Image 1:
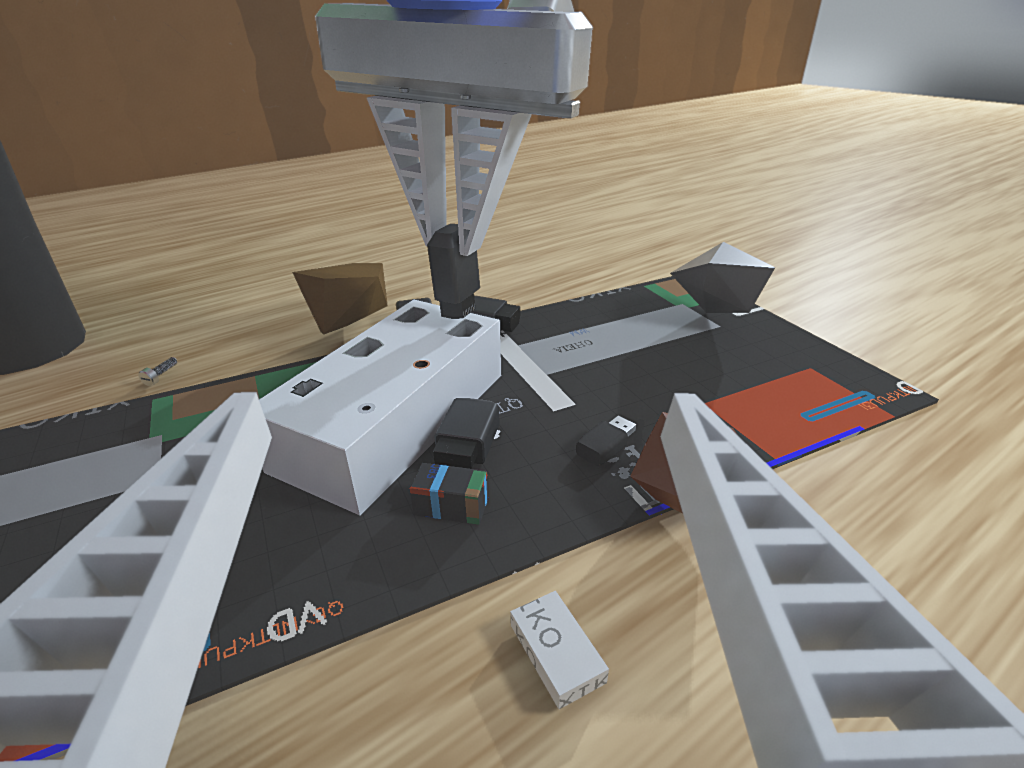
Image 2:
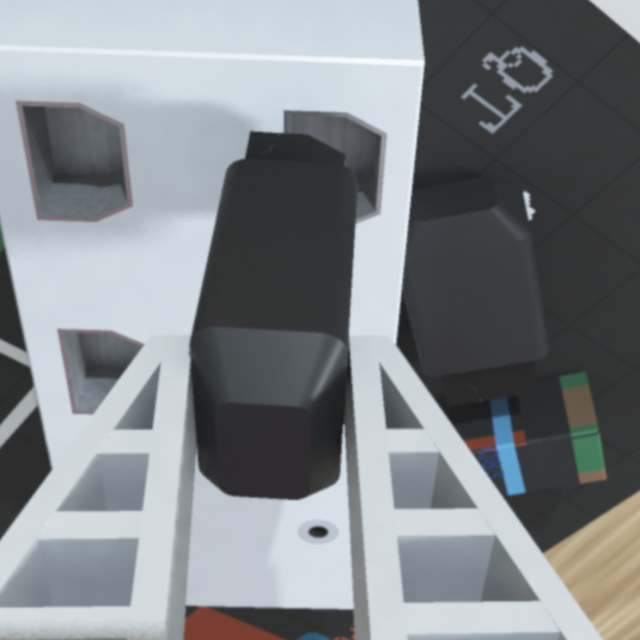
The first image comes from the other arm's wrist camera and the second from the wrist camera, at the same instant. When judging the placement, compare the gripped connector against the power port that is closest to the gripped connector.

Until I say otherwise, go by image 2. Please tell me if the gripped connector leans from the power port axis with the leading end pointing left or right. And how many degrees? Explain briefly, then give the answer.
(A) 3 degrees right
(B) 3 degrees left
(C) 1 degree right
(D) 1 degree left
Leading end at [297, 190]
30 mm back along its center line: [279, 333]
If it were straight, that would be at [290, 333]
The difference has a component of 11.4 px left
At about 8.1 px/mm, that's 11.4 / 8.1 = 1.4 mm
Its back end leans asin(1.4 / 30) = 3° that way, so its leading end points right
=> A
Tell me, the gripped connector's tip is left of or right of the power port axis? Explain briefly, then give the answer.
Leading end at [297, 190], power port at [333, 173]
Gap along the axis ≈ 8.5 mm
Pushed straight in, it lands at [299, 157]
Its miss has a component of 35.0 px left
Scale that way ≈ 6.67 px/mm
Offset = 35.0 / 6.67 = 5.2 mm
=> Left
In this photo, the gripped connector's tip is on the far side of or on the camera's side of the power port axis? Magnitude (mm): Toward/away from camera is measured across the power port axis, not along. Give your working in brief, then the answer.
Image 2: leading end at [297, 190], power port at [333, 173]
Image 1: leading end at [459, 312], power port at [465, 328]
Let g be the gap along the axis, d the offset away from image 2's camera, and s the offset to the right in image 2
s ≈ -5.2 mm
In image 2 it looks 2.5 mm out along the axis: 0.57 g + 0.82 d + 0.02 s = 2.5
In image 1 it looks 9.9 mm out along the axis: 0.88 g - 0.39 d - 0.26 s = 9.9
Solving: g = 8.5 mm, d = -2.7 mm
=> Camera's side, 2.7 mm
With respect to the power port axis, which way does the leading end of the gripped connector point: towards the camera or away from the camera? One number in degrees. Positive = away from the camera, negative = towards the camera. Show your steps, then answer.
If it were straight, the gripped connector would be seen about 36° from end-on
It's seen about 36° from end-on
Its back end leans 36 - 36 = 0°
=> 0
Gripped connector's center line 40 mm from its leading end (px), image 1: [452, 245]
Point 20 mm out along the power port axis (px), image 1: [463, 297]
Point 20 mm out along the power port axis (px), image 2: [333, 256]
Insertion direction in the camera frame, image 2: [0.00, -0.68, 0.73]
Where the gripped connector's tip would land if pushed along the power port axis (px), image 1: [460, 324]
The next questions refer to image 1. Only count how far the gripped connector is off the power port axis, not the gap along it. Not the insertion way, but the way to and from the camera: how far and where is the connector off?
5.2 mm too far from the camera
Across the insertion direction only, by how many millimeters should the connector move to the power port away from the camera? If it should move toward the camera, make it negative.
-5.2 mm
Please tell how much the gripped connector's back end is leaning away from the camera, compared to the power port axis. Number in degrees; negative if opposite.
+1
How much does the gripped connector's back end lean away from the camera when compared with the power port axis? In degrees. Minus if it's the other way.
+1
